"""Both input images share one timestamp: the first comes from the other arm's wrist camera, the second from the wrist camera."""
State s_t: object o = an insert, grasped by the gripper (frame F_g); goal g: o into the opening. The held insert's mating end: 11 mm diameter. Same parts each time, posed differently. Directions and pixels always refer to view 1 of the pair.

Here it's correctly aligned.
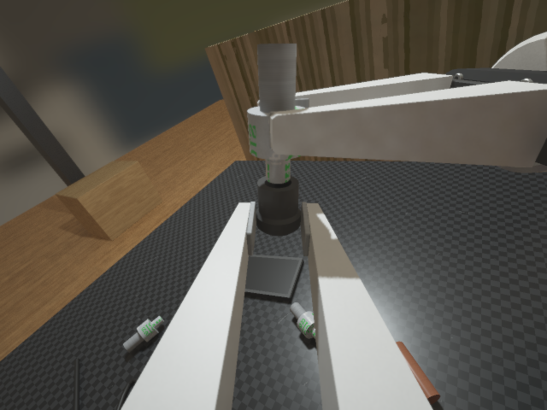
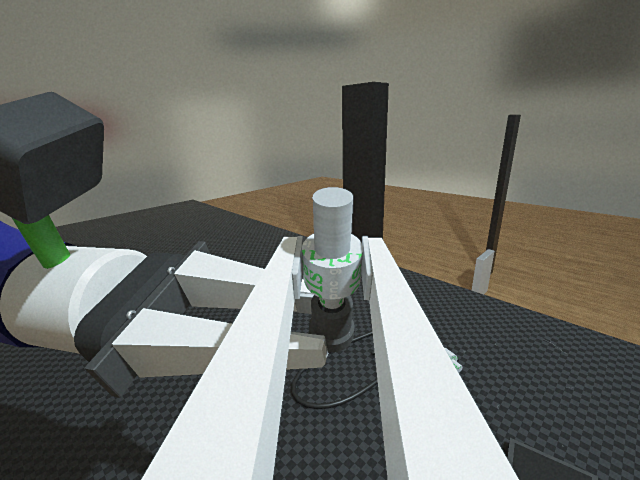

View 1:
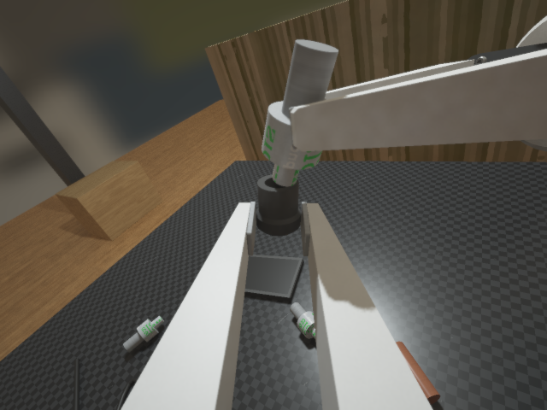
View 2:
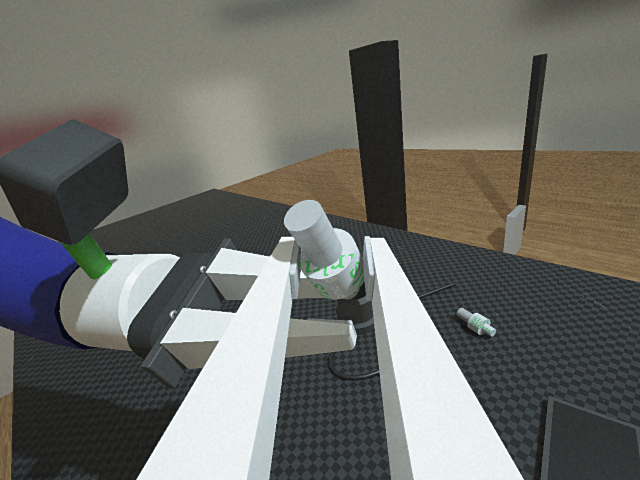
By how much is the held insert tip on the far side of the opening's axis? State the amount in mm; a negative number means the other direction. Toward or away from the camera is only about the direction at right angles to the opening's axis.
-2.7

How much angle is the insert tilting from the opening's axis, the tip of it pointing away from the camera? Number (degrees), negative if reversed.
11

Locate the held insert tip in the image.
(284, 179)

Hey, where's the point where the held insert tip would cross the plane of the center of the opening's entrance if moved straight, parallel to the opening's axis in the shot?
(284, 184)

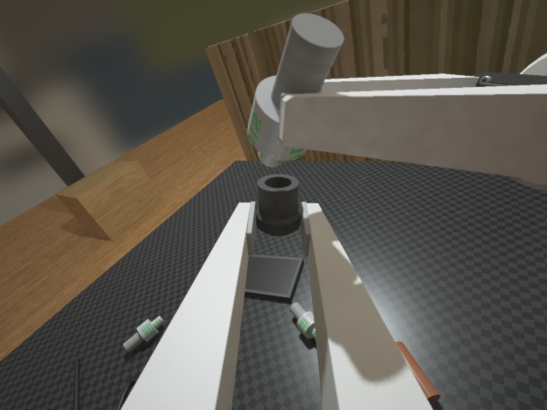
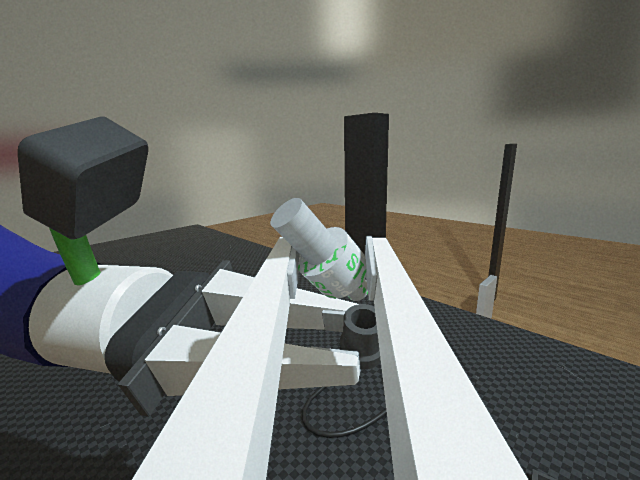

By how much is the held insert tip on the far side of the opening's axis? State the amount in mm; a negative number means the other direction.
-3.5

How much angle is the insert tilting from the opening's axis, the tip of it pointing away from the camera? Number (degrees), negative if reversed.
32

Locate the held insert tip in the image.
(270, 157)

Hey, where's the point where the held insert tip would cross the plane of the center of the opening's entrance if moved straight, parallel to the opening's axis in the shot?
(271, 185)

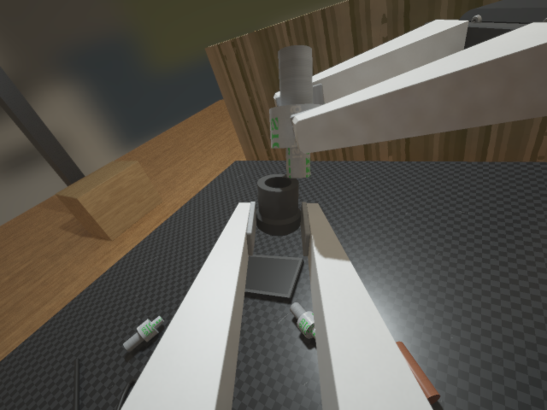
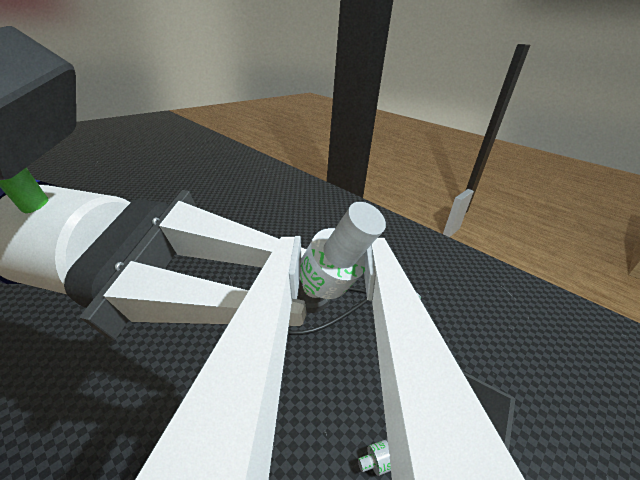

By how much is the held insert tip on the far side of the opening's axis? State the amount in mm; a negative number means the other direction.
2.8

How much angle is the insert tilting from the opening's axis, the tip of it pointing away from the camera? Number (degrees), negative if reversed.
-17

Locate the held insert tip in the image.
(298, 176)

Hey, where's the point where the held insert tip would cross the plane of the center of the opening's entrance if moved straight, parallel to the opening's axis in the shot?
(298, 179)

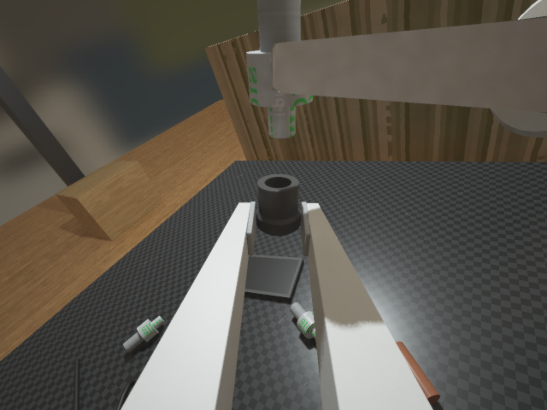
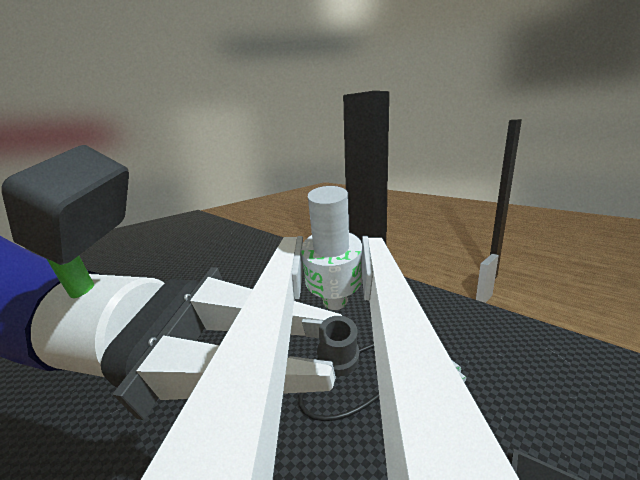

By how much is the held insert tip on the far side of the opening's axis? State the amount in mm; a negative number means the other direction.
-0.9

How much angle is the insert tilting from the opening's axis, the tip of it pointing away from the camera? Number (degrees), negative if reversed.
3

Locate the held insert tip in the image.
(282, 134)

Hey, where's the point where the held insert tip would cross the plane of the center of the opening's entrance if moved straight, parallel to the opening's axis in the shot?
(282, 183)
